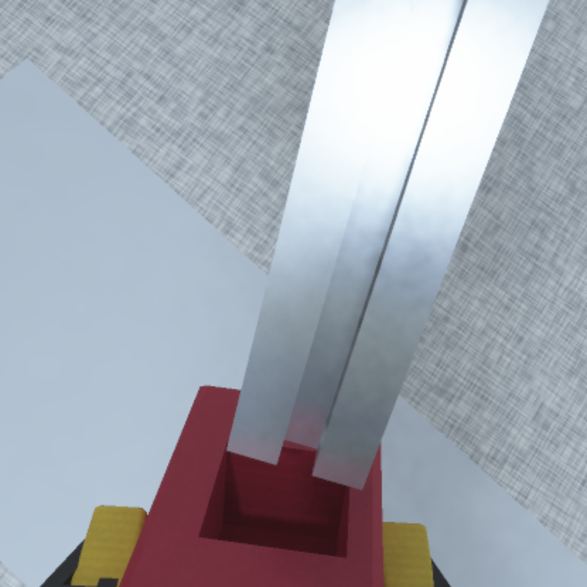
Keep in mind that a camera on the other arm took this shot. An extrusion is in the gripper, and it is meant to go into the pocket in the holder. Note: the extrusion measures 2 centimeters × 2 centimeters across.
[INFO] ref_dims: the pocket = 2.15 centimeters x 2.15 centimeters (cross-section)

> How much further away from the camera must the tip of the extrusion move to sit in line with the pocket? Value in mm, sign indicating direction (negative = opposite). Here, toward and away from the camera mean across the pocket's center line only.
-3

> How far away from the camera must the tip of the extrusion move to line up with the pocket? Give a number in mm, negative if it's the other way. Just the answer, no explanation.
-3

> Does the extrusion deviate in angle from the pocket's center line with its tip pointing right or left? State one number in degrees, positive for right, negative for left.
-7.9

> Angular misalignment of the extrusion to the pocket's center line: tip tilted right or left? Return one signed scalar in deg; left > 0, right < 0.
7.9

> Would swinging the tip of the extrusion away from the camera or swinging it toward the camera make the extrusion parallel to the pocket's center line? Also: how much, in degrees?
Toward, 1.2°

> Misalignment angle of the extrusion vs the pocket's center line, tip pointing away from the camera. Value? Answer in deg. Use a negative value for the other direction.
1.2

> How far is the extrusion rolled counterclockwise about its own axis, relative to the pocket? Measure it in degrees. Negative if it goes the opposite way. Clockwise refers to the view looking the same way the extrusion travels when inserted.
-3.4

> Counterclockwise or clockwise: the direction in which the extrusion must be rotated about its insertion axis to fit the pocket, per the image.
counterclockwise

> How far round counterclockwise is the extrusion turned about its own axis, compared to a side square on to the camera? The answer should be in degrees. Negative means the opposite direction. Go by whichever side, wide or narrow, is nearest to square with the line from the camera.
2.3

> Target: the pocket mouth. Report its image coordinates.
(281, 493)

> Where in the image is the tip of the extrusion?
(304, 425)

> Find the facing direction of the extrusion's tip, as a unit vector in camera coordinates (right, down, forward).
[-0.24, 0.86, 0.45]

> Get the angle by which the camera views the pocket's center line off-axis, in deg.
45.7°

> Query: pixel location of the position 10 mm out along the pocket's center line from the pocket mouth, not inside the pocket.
(287, 443)

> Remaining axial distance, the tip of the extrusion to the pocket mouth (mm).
11 mm

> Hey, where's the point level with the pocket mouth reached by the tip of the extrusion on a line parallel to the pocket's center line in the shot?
(298, 480)

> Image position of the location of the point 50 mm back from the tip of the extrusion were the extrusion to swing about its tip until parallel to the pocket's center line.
(345, 99)
